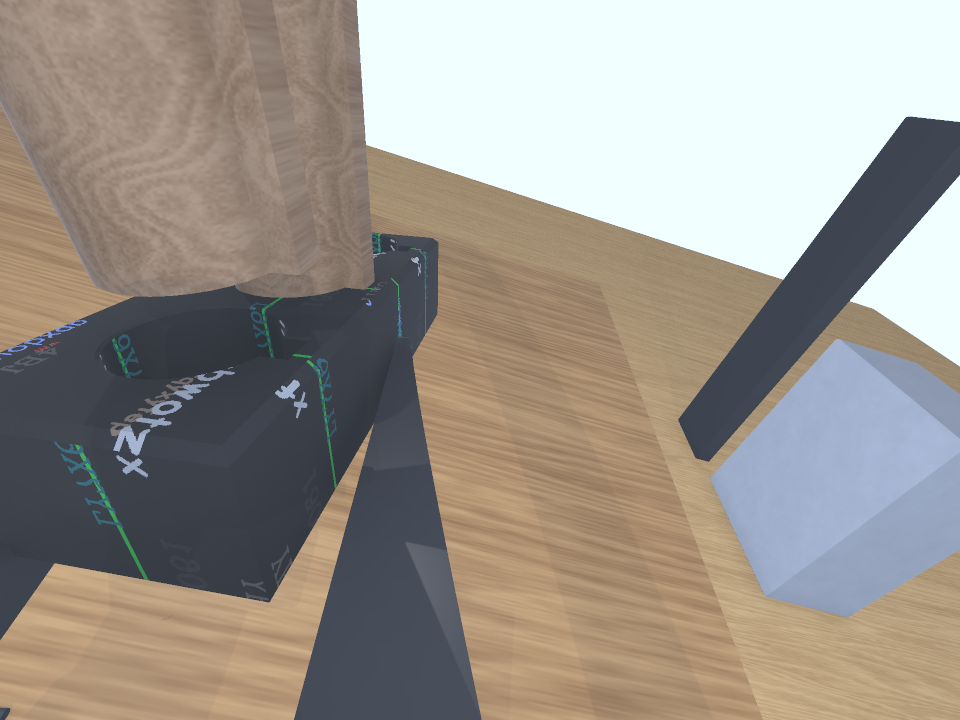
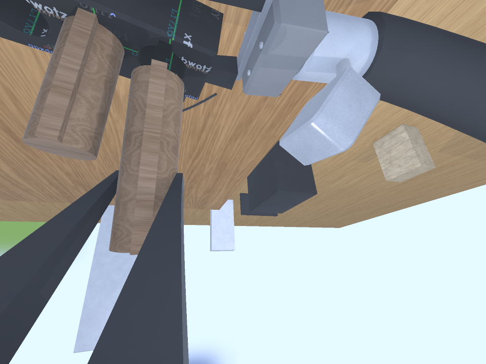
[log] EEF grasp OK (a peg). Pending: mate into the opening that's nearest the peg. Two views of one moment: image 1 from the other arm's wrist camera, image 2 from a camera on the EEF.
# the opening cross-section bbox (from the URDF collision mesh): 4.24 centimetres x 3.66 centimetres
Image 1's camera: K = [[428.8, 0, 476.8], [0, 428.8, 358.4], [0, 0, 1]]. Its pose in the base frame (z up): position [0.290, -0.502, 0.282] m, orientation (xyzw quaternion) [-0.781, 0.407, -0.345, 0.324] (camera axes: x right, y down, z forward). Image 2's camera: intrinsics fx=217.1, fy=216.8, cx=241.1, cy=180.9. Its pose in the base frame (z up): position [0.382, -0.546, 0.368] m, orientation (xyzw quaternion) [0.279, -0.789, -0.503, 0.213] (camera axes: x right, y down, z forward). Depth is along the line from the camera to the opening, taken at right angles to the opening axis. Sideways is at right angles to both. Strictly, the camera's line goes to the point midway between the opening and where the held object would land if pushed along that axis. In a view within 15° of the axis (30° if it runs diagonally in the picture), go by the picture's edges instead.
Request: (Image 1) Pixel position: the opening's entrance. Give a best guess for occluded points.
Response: (199, 336)

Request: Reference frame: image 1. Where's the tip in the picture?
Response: (200, 258)

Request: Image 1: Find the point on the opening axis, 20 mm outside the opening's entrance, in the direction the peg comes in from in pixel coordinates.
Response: (174, 250)

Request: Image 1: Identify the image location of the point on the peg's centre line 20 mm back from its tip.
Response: (163, 153)

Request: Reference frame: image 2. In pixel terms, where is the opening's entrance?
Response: (162, 65)

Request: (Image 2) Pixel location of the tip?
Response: (158, 82)

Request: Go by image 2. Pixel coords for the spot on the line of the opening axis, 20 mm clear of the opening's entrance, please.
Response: (157, 88)

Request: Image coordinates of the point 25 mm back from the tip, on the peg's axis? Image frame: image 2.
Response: (155, 114)

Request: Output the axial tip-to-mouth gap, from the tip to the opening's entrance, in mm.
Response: 18.9

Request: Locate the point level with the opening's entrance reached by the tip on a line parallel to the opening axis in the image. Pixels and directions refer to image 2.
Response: (163, 60)

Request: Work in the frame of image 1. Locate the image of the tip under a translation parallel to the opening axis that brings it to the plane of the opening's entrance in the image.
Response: (222, 339)

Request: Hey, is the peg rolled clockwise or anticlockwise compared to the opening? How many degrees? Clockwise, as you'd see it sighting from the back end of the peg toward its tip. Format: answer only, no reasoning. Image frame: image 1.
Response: 1° anticlockwise

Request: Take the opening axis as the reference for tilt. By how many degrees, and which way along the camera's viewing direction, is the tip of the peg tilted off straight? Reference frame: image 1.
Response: 3° away from the camera

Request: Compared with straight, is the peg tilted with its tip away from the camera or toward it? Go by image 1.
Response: It's tilted with its tip away from the camera.

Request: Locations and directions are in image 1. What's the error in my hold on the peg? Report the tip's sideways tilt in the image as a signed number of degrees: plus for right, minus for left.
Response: 4°

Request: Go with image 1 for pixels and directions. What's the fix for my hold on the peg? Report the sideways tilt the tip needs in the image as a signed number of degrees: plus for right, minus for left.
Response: -4°

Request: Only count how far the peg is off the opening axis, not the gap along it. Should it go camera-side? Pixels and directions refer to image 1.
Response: No.

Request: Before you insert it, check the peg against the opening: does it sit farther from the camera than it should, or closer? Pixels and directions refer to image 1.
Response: Closer

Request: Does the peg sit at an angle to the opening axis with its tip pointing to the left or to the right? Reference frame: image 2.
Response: left

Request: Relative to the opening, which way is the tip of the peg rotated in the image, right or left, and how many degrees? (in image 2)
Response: Left, 5 degrees
